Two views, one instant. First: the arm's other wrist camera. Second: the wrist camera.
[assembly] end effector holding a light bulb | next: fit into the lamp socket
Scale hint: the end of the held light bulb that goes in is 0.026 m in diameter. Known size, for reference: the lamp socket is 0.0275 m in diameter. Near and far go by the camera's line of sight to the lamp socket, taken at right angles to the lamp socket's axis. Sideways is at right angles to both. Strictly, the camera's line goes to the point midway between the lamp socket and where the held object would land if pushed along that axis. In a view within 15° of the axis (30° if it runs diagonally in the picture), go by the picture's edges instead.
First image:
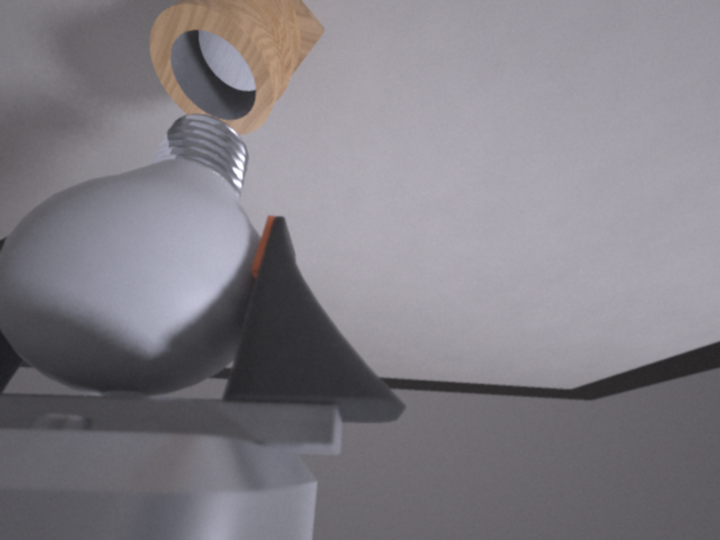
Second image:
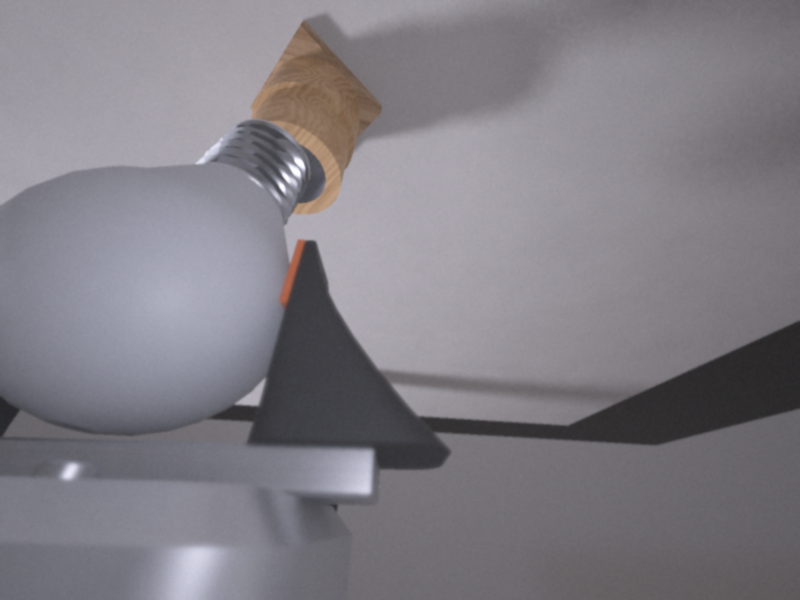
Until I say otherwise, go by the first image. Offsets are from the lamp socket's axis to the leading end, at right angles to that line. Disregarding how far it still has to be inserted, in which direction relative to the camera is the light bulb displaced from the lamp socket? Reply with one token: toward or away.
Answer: away
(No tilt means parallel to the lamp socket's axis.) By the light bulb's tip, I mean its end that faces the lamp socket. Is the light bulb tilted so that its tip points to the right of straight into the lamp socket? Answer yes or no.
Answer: no
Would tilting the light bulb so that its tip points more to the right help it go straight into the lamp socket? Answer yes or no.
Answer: yes
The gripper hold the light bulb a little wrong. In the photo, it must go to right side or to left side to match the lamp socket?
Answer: Left side
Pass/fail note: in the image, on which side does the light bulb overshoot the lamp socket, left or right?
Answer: Right
